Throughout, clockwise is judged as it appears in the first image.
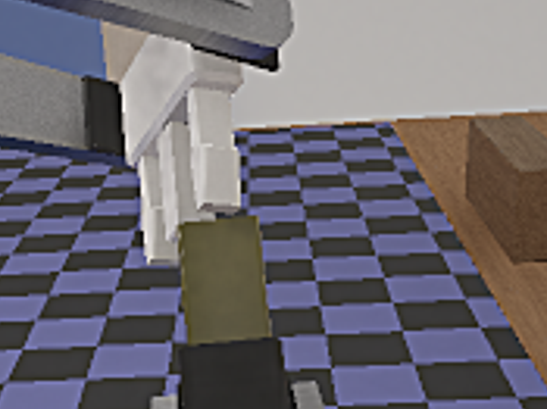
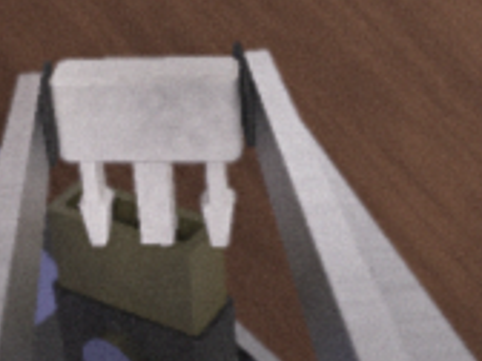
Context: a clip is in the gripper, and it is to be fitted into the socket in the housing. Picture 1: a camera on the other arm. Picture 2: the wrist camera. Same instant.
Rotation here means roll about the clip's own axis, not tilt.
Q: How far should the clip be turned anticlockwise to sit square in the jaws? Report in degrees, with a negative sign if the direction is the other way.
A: -11
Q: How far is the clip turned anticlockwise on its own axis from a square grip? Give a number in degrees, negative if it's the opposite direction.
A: 11
